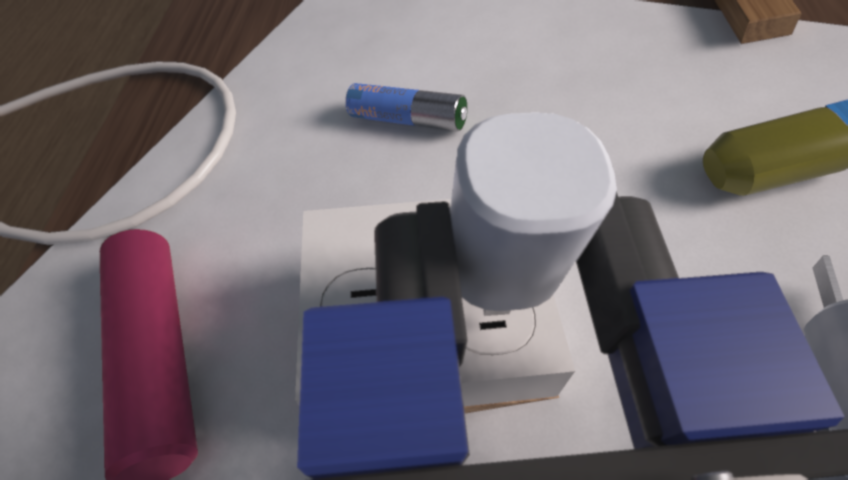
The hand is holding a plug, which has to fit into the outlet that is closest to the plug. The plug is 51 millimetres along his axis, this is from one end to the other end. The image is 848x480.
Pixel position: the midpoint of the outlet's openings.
(488, 303)
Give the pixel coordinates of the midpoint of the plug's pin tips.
(492, 289)
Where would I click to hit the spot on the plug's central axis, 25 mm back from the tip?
(509, 241)
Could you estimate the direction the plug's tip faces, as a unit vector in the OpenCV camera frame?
[-0.02, 0.48, 0.88]
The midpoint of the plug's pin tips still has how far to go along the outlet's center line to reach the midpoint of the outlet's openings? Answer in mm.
7.1 mm
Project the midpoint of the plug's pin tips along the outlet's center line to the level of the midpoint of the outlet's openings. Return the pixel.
(489, 302)
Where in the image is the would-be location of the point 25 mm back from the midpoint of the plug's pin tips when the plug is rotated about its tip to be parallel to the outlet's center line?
(505, 231)
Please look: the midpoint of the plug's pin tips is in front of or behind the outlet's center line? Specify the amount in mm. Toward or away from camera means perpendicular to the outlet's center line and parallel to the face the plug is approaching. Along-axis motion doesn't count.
0.3 mm behind
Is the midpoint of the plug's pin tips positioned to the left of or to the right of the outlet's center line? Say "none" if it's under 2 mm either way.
none
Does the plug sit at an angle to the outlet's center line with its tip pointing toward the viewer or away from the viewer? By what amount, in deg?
5.3° away
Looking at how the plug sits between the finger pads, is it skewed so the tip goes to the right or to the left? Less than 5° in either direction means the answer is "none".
none
